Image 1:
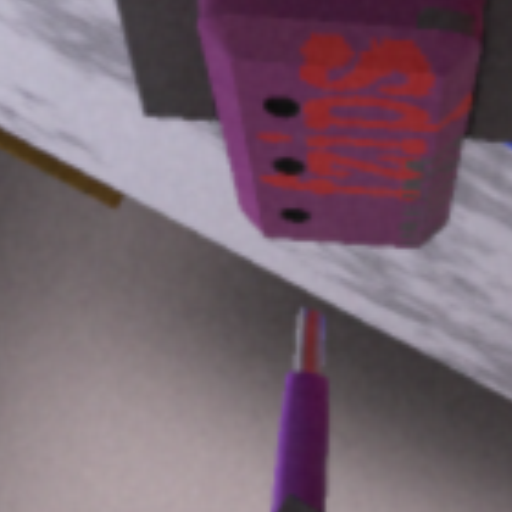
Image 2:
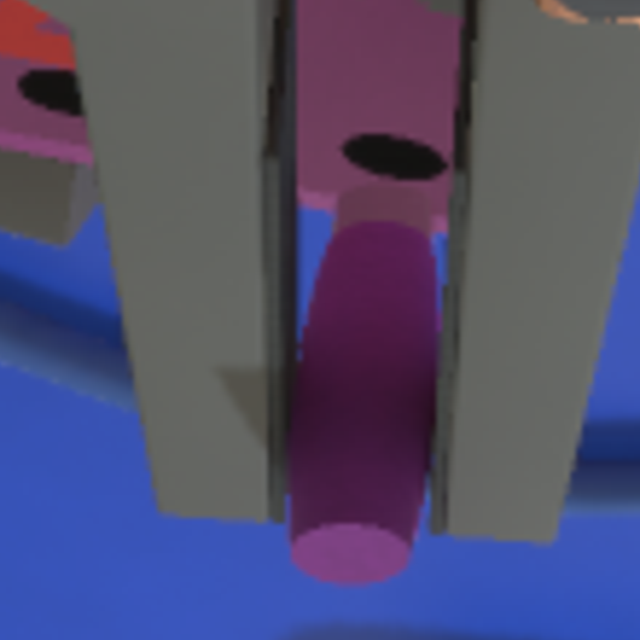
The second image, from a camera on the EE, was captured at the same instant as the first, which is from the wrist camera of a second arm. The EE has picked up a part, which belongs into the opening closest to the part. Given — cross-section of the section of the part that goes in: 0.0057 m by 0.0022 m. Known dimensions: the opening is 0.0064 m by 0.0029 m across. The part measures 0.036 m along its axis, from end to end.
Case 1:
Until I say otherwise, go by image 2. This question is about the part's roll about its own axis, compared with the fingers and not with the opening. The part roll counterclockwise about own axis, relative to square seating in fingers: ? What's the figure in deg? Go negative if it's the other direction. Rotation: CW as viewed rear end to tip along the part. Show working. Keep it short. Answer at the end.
Across its tip, its midline runs from [342, 198] to [427, 198]
Square in the fingers, that would run from [342, 195] to [427, 201]
So it's rolled about 4° counterclockwise
Final answer: +4
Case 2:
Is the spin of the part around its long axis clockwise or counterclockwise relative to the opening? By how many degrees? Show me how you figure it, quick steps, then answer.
Across its tip, its midline runs from [342, 198] to [427, 198]
Matched to the opening, that would run from [343, 190] to [427, 206]
So it's rolled about 12° counterclockwise
Final answer: Counterclockwise, 12°
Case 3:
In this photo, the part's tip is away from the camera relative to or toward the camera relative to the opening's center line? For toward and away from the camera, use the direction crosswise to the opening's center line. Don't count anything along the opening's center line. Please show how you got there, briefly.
Image 2: tip at [385, 198], opening at [394, 157]
Image 1: tip at [312, 313], opening at [294, 215]
Let g be the gap along the axis, d the offset away from image 2's camera, and s the offset to the right in image 2
s ≈ -0.3 mm
In image 2 it looks 2.3 mm out along the axis: 0.48 g + 0.88 d = 2.3
In image 1 it looks 8.8 mm out along the axis: 0.98 g + 0.03 d + 0.2 s = 8.8
Solving: g = 9.1 mm, d = -2.4 mm
Final answer: Toward
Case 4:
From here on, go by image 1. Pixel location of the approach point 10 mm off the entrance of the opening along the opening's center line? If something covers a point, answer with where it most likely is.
[287, 323]
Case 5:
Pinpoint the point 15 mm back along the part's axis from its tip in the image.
[300, 477]
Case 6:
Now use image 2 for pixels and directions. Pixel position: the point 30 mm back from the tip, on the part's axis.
[356, 488]
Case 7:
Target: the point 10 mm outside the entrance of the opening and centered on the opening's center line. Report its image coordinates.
[386, 242]
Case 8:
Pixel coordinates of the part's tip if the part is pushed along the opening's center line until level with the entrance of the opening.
[392, 122]
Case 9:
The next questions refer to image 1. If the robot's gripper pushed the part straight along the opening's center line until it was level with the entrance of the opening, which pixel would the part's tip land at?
[319, 215]
